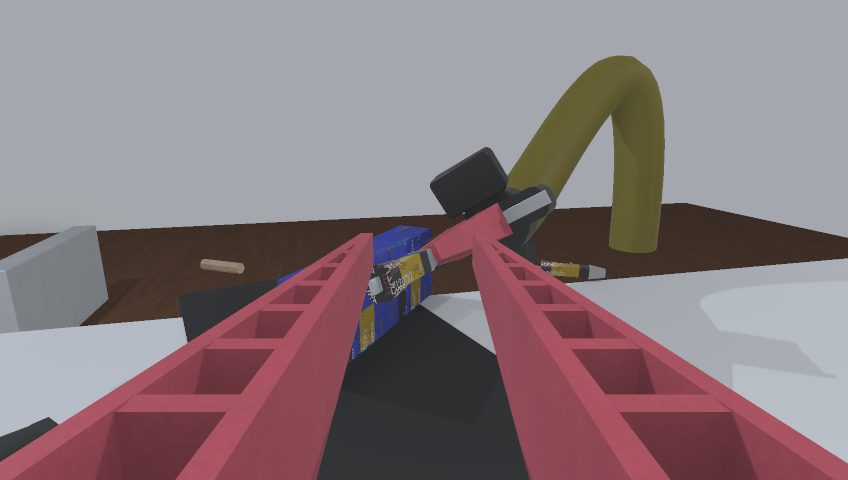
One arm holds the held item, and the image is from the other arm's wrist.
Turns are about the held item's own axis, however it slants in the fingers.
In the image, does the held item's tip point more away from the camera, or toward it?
toward
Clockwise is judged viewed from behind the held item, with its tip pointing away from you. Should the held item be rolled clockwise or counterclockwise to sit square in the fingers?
clockwise
